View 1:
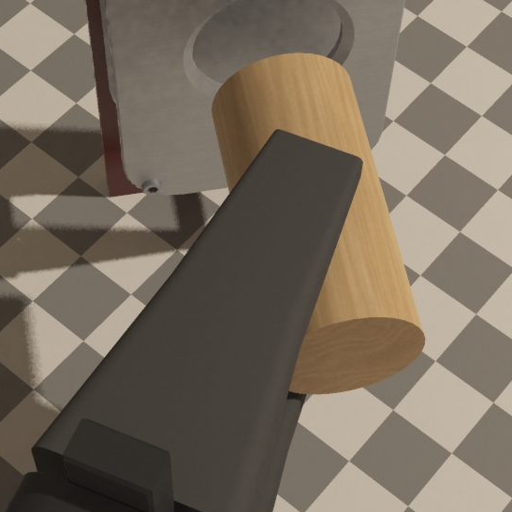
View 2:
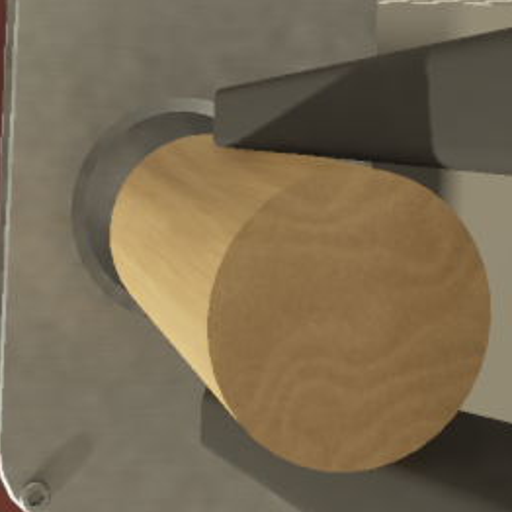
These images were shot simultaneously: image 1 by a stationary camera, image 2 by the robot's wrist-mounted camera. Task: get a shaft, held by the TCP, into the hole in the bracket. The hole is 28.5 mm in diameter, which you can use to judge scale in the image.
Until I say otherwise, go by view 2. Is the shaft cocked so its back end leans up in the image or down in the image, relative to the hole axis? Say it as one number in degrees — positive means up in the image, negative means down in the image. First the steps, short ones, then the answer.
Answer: Tip at [205, 231]
50 mm back along its center line: [341, 312]
If it were straight, that would be at [341, 312]
The difference has a component of 0.0 px up in the image
At about 11.48 px/mm, that's 0.0 / 11.48 = 0.0 mm
Its back end leans asin(0.0 / 50) = 0° that way
Final answer: 0
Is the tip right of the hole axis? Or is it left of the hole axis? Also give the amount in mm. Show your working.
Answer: Tip at [205, 231], hole at [183, 209]
Gap along the axis ≈ 12.8 mm
Pushed straight in, it lands at [184, 218]
Its miss has a component of 1.3 px right
Scale that way ≈ 6.73 px/mm
Offset = 1.3 / 6.73 = 0.2 mm
Final answer: 0.2 mm right
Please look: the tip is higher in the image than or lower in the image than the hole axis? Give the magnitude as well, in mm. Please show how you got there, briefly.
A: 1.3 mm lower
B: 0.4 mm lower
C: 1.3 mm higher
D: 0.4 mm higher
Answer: Tip at [205, 231], hole at [183, 209]
Gap along the axis ≈ 12.8 mm
Pushed straight in, it lands at [184, 218]
Its miss has a component of 8.7 px down in the image
Scale that way ≈ 6.92 px/mm
Offset = 8.7 / 6.92 = 1.3 mm
Final answer: A
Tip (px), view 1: [281, 100]
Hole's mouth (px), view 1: [269, 50]
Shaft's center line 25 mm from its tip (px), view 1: [311, 214]
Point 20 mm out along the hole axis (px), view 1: [291, 136]
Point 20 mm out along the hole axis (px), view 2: [217, 229]
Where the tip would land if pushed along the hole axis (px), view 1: [268, 46]
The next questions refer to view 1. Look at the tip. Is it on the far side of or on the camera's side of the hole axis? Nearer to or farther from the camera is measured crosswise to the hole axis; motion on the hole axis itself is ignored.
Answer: Camera's side
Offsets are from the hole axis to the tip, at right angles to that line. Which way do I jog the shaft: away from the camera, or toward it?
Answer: away
